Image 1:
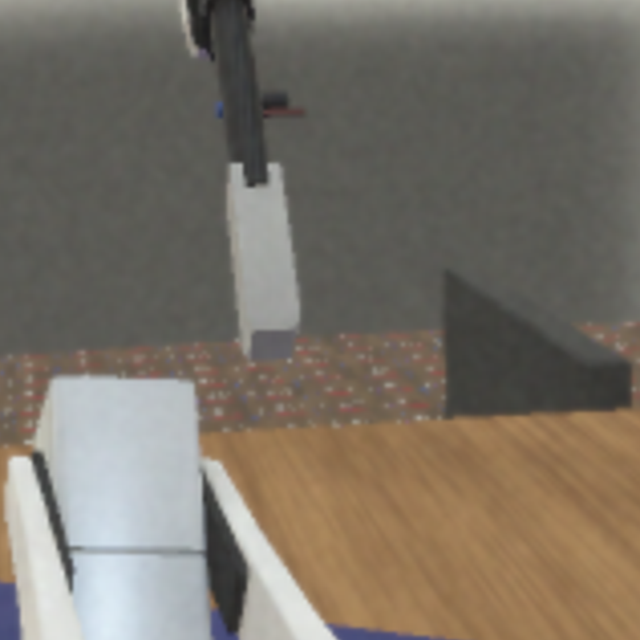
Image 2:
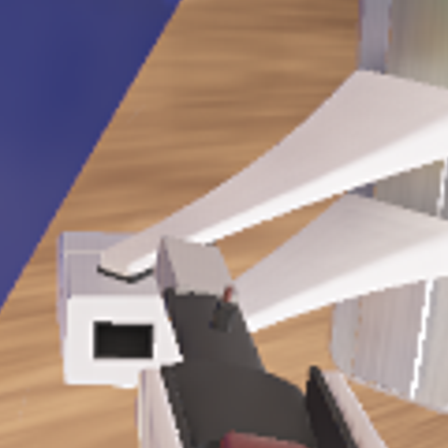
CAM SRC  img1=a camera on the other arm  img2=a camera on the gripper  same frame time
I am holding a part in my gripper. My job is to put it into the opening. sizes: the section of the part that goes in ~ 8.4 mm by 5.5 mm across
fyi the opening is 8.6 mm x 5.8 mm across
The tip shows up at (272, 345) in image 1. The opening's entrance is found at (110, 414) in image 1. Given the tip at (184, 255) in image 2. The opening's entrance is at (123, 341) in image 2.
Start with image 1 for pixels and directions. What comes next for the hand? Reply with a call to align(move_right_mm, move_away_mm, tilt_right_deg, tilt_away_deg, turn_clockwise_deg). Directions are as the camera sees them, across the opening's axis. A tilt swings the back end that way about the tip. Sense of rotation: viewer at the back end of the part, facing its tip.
align(-17.7, 3.4, 0, 0, -10)

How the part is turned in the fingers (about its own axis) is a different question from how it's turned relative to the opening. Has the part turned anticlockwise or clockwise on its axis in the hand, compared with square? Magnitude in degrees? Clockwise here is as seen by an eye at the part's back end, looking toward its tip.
Clockwise, 10°
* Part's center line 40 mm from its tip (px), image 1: (231, 42)
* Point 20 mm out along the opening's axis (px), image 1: (100, 250)
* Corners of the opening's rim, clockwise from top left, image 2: (96, 324), (152, 324), (150, 358), (95, 358)
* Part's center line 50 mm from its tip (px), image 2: (241, 416)
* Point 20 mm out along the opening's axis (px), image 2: (136, 401)
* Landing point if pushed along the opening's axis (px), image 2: (179, 242)
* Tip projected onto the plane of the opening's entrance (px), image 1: (276, 389)
